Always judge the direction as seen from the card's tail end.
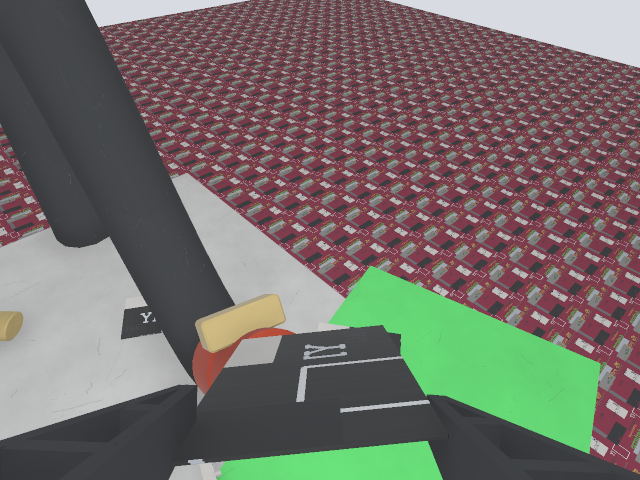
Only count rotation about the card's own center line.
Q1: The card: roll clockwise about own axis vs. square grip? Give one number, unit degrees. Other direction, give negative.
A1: -8
